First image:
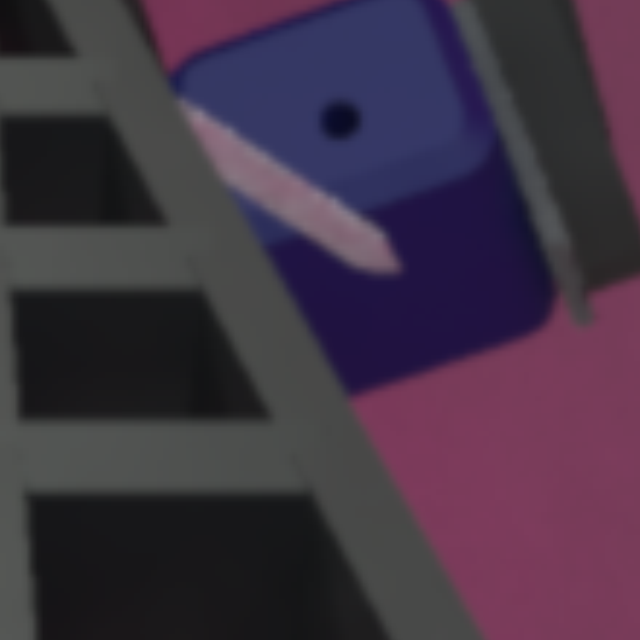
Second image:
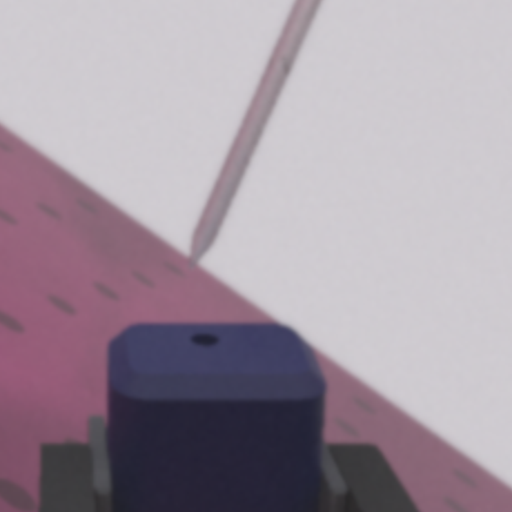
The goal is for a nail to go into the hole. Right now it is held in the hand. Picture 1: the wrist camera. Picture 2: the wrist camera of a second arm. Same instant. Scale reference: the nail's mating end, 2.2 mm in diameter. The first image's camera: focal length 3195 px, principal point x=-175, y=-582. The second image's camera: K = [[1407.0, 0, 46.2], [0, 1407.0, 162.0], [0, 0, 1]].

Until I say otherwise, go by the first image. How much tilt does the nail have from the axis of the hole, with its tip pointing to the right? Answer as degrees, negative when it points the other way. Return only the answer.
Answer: +19
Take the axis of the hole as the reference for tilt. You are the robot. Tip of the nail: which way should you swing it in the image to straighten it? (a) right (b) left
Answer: b
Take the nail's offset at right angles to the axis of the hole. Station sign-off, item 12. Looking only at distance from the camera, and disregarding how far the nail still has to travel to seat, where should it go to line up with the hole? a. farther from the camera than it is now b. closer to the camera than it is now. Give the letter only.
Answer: a
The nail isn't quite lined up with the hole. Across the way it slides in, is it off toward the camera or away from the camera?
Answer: toward
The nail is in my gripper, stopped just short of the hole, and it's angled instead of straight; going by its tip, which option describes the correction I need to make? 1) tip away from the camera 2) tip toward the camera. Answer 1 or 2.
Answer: 1
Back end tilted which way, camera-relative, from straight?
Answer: Away from the camera.
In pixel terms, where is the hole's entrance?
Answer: x=339, y=120
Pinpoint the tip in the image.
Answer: x=397, y=269
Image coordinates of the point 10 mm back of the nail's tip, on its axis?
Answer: x=300, y=205
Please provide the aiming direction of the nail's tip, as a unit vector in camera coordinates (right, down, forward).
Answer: [0.62, 0.50, 0.60]
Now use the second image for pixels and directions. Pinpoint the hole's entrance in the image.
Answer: x=204, y=339
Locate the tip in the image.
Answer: x=189, y=268
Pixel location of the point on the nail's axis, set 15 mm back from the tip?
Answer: x=252, y=127
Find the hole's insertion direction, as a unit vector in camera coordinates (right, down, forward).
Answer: [0.00, 0.95, 0.31]
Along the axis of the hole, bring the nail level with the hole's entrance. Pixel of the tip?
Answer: x=189, y=291
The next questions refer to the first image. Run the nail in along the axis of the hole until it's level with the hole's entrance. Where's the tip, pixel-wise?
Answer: x=404, y=284
